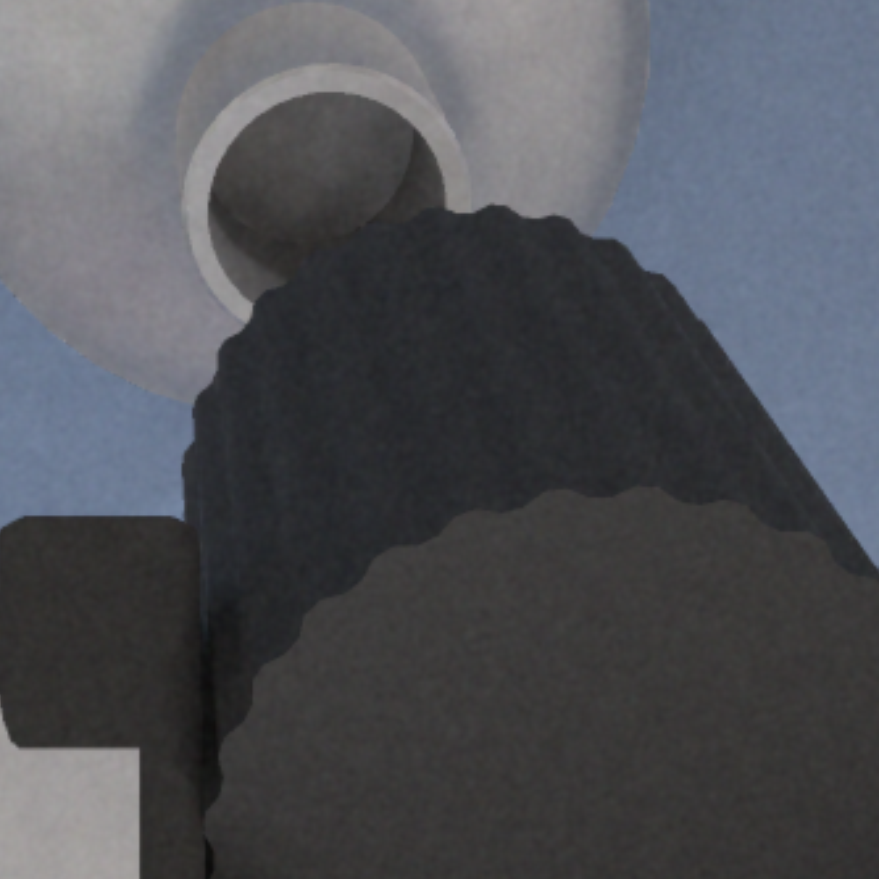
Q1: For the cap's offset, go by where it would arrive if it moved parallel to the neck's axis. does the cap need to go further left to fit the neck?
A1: yes
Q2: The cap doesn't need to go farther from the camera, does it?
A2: No, it doesn't.
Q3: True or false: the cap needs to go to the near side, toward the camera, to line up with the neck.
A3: True
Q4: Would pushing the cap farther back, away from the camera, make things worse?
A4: Yes
